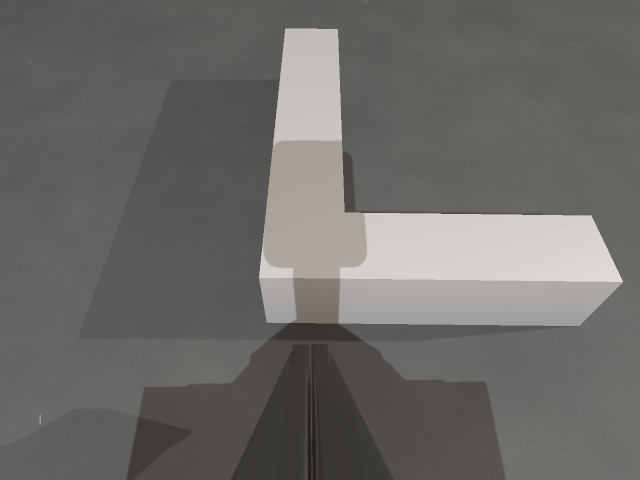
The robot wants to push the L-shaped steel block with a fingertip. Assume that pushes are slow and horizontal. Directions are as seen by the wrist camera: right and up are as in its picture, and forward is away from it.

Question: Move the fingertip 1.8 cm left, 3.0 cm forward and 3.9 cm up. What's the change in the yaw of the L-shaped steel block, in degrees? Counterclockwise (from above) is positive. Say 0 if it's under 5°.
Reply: -10
